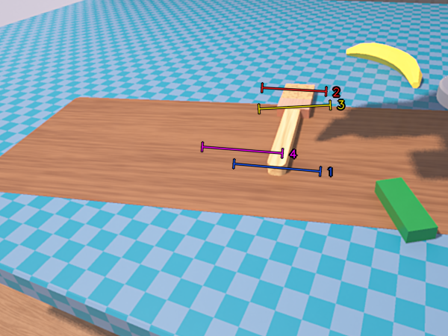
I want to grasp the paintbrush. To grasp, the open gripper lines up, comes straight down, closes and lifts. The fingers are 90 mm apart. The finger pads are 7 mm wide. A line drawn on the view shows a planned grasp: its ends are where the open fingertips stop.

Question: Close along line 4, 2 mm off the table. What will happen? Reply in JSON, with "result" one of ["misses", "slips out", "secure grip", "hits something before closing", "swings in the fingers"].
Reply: {"result": "hits something before closing"}
